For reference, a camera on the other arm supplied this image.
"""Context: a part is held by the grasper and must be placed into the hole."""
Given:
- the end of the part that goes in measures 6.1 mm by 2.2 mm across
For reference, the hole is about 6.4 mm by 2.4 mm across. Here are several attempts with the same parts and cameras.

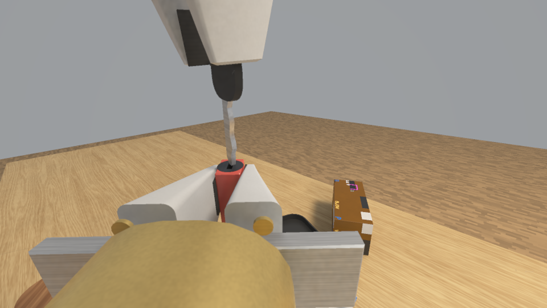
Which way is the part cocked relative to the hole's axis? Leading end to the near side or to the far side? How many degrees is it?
3° to the far side

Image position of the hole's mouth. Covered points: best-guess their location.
[230, 165]

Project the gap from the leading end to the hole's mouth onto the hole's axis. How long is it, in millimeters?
0.9 mm

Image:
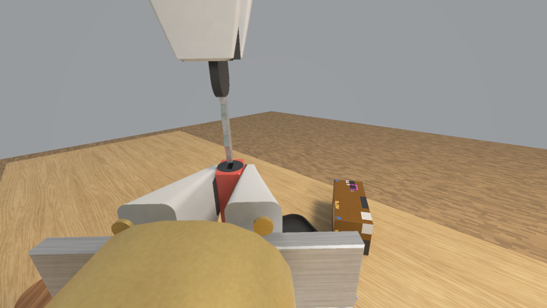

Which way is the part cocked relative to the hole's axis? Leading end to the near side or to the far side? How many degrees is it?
0°

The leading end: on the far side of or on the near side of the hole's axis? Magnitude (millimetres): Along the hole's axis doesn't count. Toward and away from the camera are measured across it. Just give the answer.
0.0 mm

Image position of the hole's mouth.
[230, 165]

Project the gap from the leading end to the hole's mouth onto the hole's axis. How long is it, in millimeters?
2.1 mm

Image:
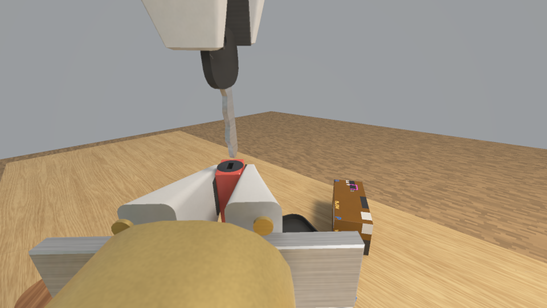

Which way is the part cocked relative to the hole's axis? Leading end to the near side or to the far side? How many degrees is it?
5° to the far side

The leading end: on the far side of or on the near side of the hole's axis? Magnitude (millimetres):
4.2 mm to the near side

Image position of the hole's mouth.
[230, 165]

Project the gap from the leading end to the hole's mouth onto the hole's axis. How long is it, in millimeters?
6.4 mm

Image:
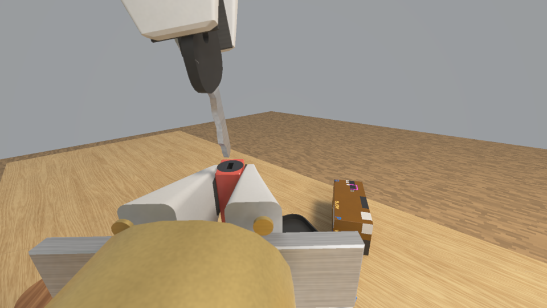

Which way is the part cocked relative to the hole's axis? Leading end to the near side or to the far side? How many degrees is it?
16° to the far side

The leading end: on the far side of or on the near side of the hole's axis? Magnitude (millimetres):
7.6 mm to the near side

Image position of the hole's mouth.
[230, 165]

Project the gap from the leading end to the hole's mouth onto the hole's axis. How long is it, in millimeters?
8.5 mm

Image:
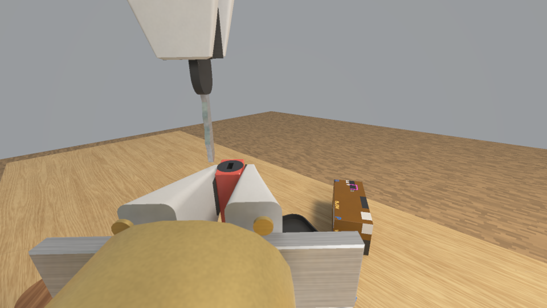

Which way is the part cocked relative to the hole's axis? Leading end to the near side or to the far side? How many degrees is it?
5° to the near side

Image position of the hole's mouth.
[230, 165]

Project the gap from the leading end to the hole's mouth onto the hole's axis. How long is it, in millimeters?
2.8 mm

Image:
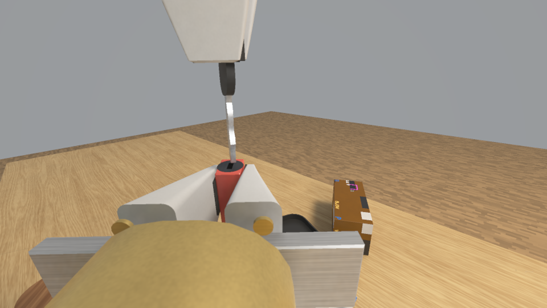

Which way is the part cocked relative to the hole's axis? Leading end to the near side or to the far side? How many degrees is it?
8° to the near side

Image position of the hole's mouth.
[230, 165]

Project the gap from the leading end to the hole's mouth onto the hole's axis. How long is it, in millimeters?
1.9 mm

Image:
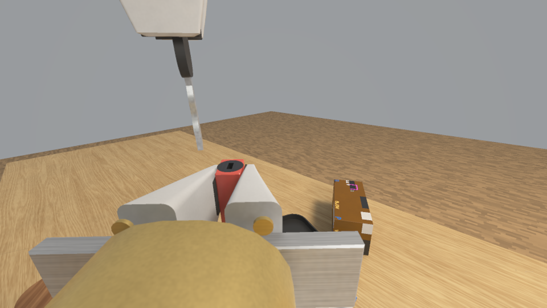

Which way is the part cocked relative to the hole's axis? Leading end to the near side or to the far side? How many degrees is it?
3° to the near side

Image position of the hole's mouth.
[230, 165]

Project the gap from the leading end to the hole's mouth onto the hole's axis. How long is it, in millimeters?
9.7 mm

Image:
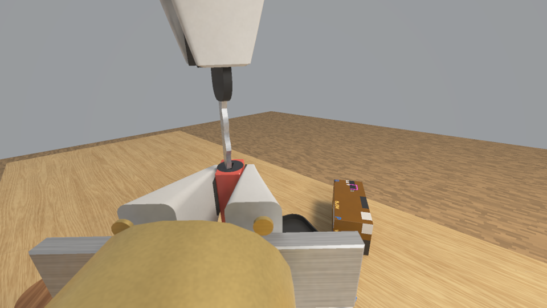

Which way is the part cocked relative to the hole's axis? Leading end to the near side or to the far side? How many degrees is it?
5° to the near side

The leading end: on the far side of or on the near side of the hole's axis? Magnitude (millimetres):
2.3 mm to the near side

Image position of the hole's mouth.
[230, 165]

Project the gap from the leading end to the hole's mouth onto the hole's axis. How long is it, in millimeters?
0.3 mm
